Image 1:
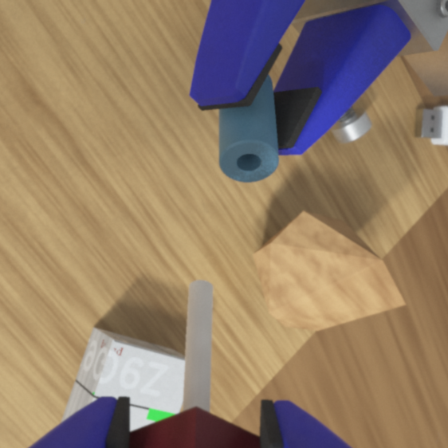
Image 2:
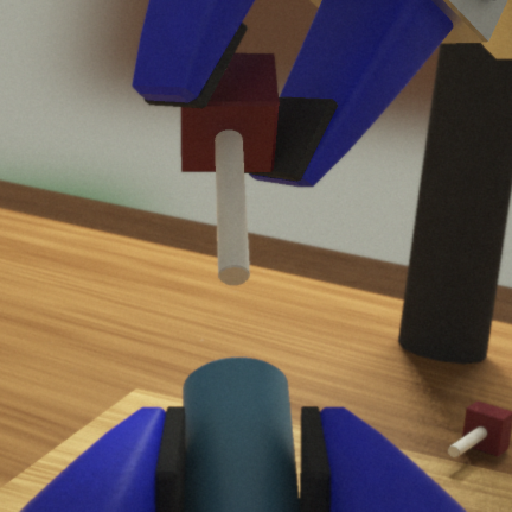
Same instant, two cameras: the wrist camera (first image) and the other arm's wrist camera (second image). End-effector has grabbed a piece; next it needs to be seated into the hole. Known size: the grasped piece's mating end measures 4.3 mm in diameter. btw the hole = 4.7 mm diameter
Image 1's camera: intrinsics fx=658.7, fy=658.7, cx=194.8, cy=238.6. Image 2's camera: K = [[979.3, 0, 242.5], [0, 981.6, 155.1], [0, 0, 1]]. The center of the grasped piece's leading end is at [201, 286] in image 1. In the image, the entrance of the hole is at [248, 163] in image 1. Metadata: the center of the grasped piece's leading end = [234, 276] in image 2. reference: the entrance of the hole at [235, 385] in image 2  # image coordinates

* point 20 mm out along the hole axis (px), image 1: [252, 245]
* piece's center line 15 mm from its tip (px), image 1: [198, 361]
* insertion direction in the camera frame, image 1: [0.02, -0.78, 0.62]
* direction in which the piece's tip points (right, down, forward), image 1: [0.04, -0.78, 0.63]
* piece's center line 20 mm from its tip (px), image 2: [230, 173]
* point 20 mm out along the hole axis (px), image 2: [227, 246]
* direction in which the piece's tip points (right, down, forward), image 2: [0.04, 0.69, -0.72]
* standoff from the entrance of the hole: 24.1 mm
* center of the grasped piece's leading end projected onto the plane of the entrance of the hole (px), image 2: [243, 437]
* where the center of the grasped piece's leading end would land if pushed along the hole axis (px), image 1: [202, 186]
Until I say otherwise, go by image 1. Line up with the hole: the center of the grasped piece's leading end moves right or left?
right
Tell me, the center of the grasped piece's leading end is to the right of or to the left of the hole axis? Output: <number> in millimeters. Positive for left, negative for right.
9.1
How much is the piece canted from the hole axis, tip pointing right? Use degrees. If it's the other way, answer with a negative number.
1
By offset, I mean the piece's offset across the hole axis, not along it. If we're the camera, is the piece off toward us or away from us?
away from us
